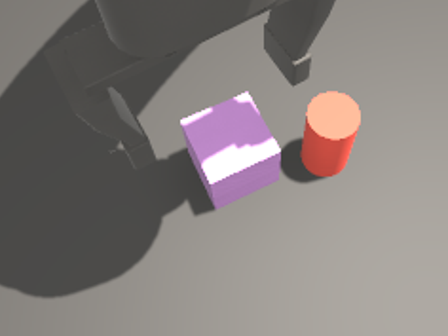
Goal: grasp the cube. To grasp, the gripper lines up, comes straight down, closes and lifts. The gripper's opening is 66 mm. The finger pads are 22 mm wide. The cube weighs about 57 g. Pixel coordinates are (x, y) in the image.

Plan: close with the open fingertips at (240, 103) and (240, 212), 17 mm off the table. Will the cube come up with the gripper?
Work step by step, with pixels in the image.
Way in: clear.
The fingers overlap it by 23 mm from their tips.
Width at the pads: 50 mm
Once gripped, the pads press on it about 5° from head-on.
Weight: about 57 g
Center of mass: (231, 151), 6 mm horizontally from the middle of where it's gripped
The pads can hold that.
Answer: Yes.
